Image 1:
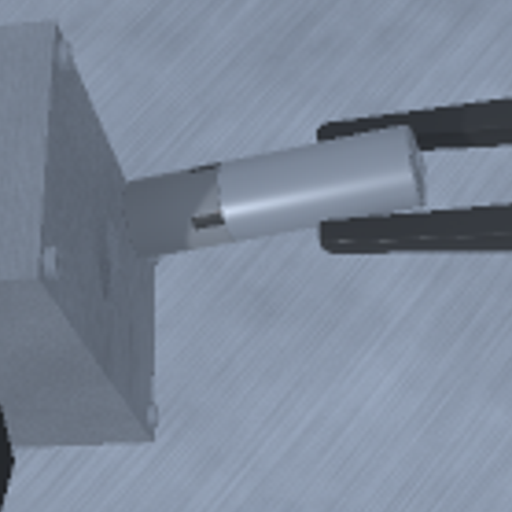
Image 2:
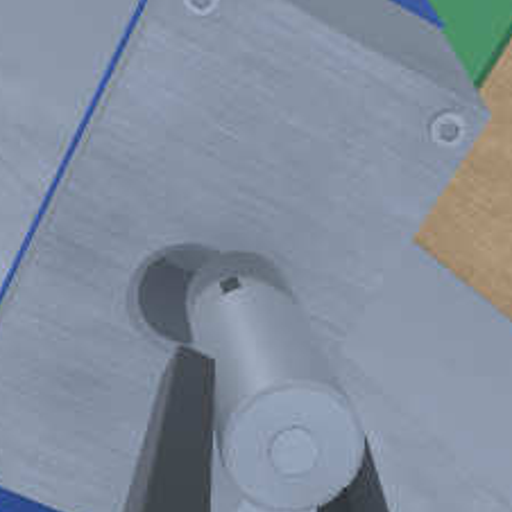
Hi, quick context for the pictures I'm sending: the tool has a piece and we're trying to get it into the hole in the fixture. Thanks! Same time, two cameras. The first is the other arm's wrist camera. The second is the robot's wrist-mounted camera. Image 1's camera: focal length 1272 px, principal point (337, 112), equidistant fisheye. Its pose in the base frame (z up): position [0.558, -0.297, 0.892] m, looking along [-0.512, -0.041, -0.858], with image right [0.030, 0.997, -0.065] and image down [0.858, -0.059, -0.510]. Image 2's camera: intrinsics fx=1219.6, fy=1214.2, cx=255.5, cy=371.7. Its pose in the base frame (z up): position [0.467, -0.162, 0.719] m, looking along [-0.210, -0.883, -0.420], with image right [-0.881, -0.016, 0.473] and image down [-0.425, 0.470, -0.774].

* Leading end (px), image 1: (137, 219)
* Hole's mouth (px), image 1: (109, 259)
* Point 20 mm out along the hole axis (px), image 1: (193, 254)
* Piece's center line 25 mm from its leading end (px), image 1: (241, 199)
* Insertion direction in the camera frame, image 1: [-1.00, 0.08, 0.03]
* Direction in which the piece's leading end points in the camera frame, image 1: [-0.97, 0.20, 0.17]
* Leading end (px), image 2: (238, 300)
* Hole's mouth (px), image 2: (189, 302)
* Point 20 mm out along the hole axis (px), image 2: (184, 353)
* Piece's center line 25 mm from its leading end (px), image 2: (255, 346)
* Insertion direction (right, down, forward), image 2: [-0.01, -0.48, 0.88]
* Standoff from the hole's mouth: 8.4 mm
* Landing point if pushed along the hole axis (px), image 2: (238, 281)
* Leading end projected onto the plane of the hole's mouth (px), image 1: (102, 222)
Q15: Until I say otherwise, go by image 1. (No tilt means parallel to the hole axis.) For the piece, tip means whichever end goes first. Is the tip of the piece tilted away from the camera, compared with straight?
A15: Yes
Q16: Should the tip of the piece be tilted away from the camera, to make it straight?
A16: No
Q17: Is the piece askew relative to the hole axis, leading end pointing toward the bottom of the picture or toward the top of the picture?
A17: Down
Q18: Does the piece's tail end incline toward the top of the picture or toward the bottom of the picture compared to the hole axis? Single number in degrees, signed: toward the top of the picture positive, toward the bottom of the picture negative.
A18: 6
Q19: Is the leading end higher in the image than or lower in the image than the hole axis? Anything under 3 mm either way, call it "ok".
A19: Higher
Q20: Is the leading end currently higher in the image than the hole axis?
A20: Yes
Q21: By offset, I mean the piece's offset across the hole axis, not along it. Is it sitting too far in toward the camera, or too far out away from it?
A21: Too far in toward the camera
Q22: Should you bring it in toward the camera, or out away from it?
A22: Out away from it
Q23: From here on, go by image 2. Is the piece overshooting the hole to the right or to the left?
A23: right
